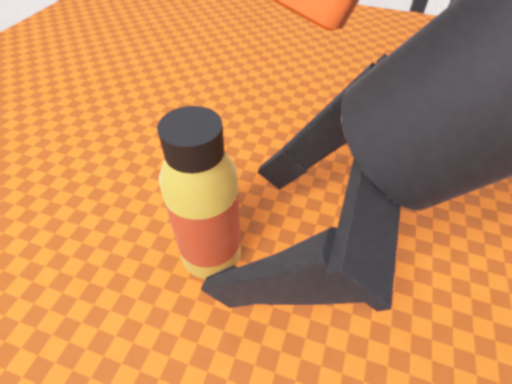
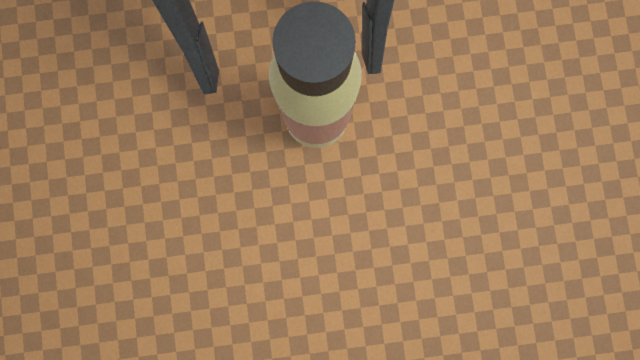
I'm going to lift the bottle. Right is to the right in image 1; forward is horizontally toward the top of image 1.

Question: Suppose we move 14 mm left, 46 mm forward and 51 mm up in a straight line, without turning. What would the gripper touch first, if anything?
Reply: The bottle
